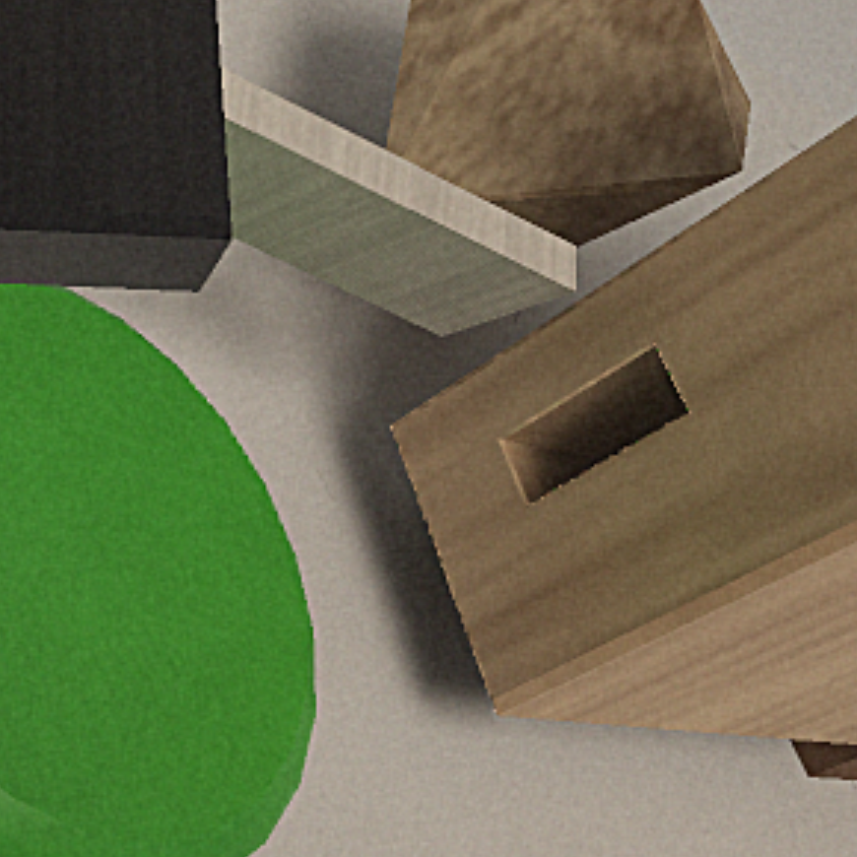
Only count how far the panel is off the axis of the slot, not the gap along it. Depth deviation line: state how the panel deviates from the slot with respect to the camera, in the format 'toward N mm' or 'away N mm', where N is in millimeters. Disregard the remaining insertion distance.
away 6.1 mm
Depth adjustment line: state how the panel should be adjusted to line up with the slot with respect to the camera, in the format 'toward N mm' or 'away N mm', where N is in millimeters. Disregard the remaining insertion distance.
toward 6.1 mm
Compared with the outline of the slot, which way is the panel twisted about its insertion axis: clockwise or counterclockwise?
It's twisted clockwise.
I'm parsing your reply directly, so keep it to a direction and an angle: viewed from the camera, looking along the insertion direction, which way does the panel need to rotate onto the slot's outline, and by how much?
counterclockwise 17°
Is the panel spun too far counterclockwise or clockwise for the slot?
Clockwise
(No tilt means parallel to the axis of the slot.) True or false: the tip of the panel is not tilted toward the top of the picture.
True
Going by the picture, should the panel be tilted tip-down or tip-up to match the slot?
tip-up
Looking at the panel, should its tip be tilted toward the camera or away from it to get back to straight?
away
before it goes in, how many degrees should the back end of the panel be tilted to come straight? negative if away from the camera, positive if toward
+10°
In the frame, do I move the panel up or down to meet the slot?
down
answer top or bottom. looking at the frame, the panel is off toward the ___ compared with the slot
top
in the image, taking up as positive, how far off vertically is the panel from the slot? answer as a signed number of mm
+10.9 mm
